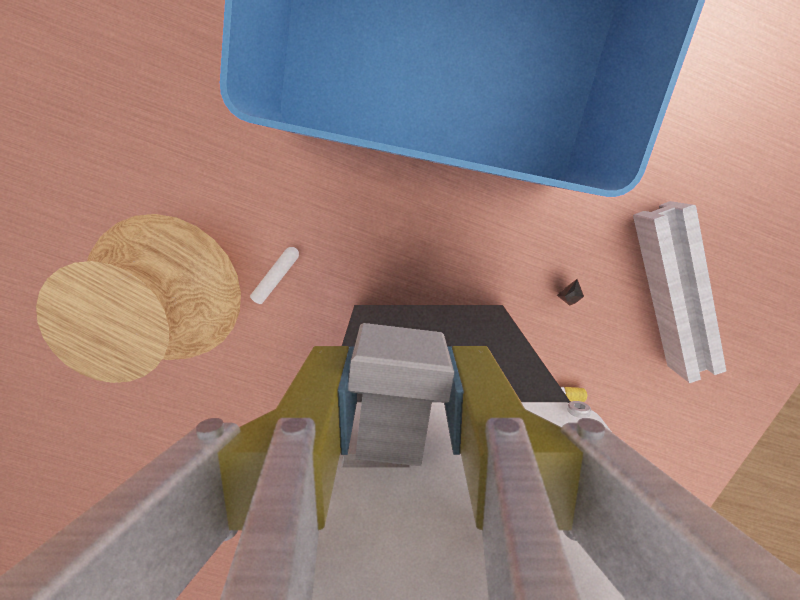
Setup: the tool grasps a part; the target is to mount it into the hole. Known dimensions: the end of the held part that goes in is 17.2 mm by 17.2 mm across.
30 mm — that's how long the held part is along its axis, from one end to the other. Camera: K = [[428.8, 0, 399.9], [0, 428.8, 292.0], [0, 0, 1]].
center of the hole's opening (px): (377,445)
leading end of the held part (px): (389,442)
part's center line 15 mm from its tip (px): (395,394)
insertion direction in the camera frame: [0.00, 0.95, 0.30]
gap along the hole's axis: 1 mm
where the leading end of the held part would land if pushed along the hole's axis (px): (389,445)
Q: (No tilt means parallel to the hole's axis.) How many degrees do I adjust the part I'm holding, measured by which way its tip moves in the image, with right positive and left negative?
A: 7.3°
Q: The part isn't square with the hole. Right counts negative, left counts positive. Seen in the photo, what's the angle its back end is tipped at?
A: -7.3°
